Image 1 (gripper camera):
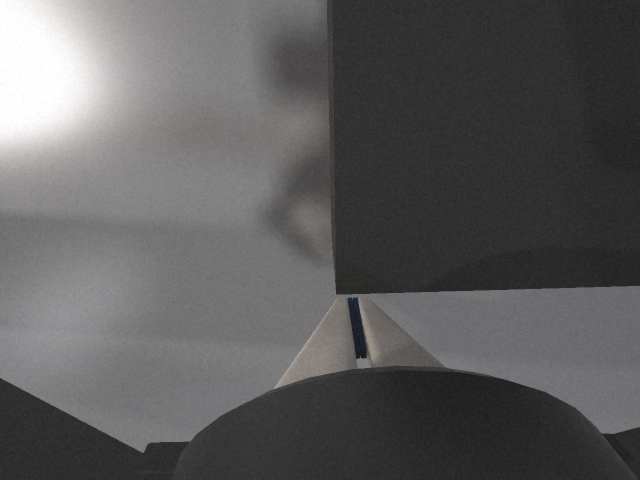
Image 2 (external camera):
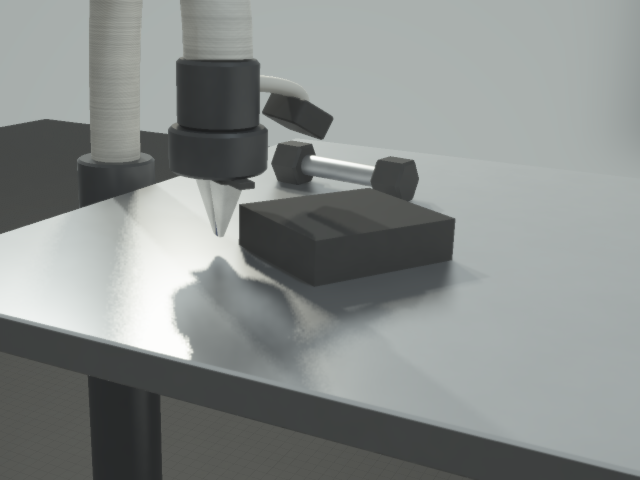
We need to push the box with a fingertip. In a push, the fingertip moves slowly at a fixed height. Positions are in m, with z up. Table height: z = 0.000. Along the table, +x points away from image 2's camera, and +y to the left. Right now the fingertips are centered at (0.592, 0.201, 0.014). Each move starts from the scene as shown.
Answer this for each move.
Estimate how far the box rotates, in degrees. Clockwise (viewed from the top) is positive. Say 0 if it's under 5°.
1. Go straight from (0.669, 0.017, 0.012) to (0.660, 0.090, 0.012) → -19
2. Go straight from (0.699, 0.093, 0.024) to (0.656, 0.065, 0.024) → 16
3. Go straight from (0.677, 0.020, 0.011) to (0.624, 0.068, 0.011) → 0
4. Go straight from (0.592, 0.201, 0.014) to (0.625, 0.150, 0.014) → 14
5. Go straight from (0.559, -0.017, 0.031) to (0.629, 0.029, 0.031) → -27
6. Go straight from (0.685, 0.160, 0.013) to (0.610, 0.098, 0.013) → 0
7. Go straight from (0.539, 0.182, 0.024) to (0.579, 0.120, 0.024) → 0
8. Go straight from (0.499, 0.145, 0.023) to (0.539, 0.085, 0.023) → -16
